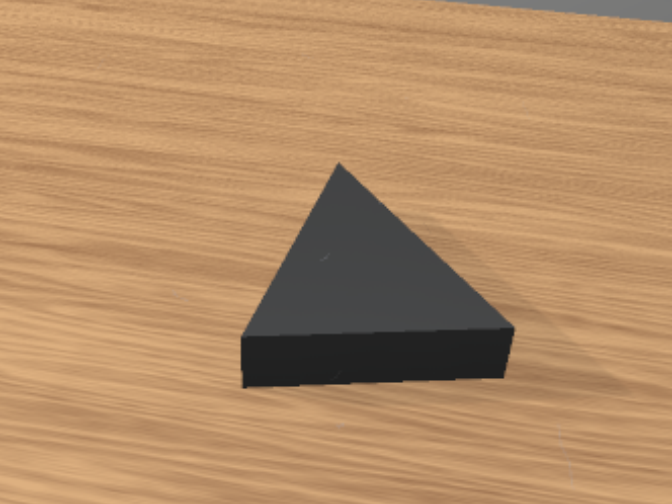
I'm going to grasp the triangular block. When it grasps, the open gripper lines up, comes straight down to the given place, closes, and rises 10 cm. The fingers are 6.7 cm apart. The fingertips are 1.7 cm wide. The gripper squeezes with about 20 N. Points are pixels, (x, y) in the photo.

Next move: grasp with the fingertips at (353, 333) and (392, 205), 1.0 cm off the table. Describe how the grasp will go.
A finger hits the triangular block on the way in.
